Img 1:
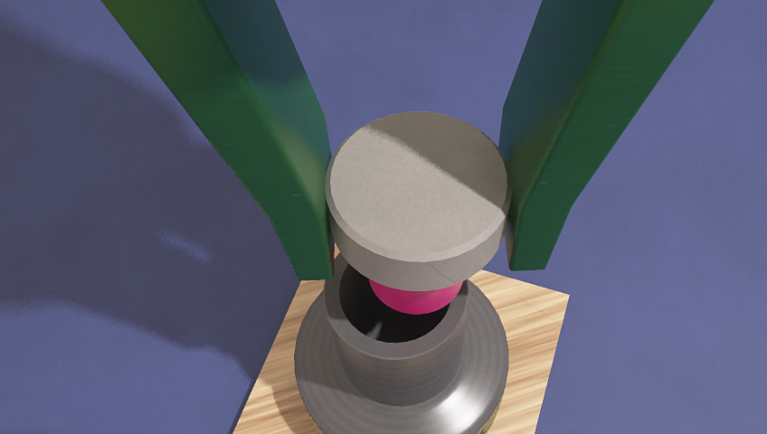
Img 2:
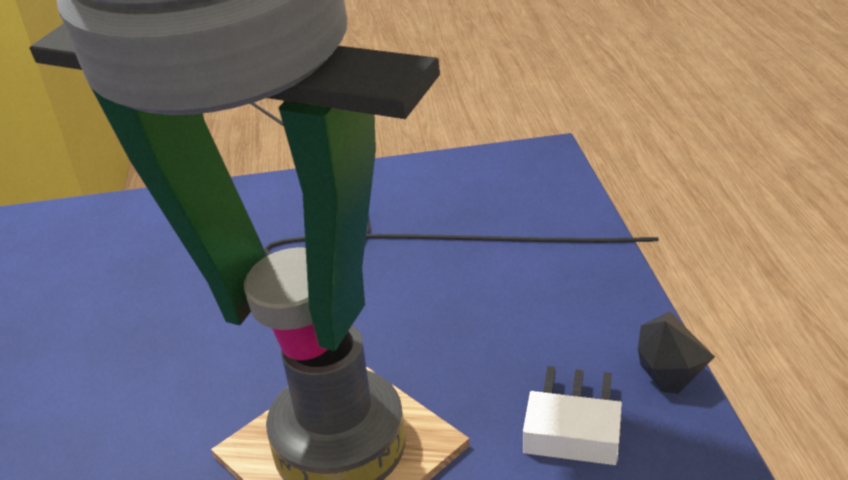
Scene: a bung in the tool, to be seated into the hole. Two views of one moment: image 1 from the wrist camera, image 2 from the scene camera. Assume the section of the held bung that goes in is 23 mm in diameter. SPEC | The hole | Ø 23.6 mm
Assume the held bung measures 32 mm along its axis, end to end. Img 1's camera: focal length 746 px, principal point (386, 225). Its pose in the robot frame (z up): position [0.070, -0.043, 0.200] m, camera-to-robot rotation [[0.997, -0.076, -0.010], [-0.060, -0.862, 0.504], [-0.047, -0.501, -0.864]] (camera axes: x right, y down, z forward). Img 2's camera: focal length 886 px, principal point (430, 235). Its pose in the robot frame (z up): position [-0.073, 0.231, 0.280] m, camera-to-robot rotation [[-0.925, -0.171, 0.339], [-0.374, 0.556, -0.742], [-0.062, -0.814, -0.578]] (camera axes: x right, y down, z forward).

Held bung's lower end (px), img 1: (416, 271)
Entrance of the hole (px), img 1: (395, 289)
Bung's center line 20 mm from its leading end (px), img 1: (417, 217)
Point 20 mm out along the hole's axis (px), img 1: (391, 243)
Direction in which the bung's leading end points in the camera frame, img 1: [0.02, 0.55, 0.84]
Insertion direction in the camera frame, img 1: [0.05, 0.50, 0.86]
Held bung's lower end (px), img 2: (306, 340)
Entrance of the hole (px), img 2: (321, 345)
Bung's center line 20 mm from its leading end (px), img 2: (296, 300)
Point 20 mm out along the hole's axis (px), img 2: (314, 303)
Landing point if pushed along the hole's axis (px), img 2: (308, 346)
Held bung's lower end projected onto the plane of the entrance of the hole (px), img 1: (416, 277)

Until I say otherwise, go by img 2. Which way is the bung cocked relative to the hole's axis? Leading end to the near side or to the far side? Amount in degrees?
1.6 deg to the far side

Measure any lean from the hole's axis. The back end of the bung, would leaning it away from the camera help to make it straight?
Yes

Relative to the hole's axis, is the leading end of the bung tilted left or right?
Right
